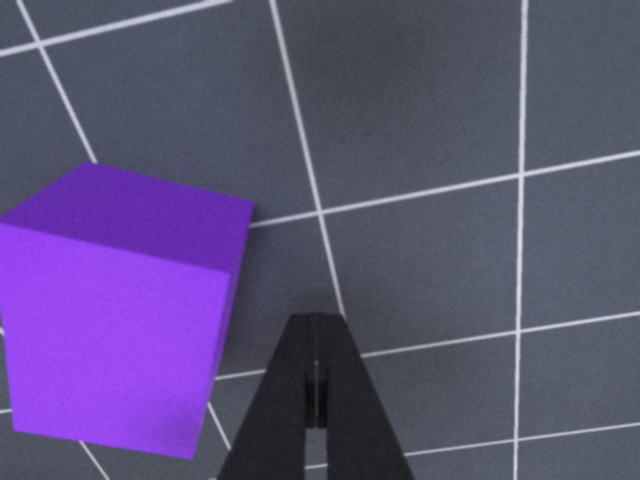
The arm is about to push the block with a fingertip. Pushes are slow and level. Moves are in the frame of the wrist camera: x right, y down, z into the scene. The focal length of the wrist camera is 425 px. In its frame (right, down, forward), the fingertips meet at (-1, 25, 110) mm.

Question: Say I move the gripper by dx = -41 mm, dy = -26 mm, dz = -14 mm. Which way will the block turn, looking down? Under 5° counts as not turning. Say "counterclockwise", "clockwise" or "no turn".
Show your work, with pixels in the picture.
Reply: The push goes from (316, 334) to (137, 234).
In the picture, it goes mostly left.
The center of mass is at (139, 310). Projected to the push's height, it's at (146, 299).
The push's line passes above the center of mass.
Pushing left, above the center of mass, turns it counterclockwise.
Answer: counterclockwise
